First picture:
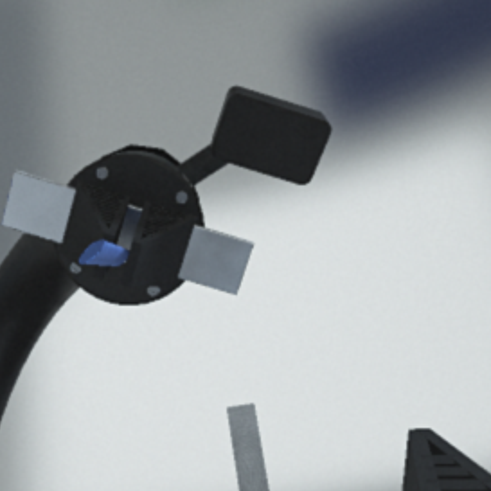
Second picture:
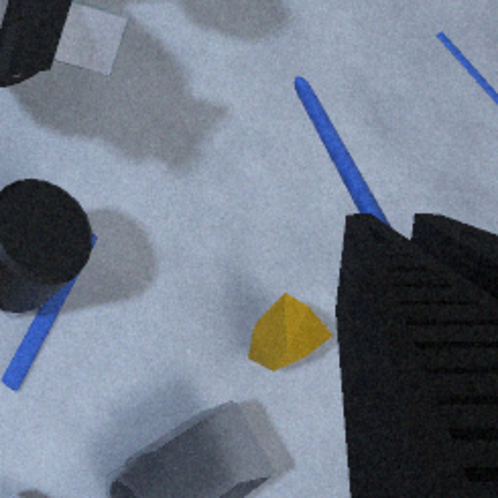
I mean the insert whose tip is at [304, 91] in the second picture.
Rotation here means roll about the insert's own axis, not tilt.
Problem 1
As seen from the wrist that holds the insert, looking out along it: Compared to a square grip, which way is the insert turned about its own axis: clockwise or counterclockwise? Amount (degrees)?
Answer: counterclockwise, 32.0°
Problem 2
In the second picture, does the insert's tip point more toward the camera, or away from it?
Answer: away
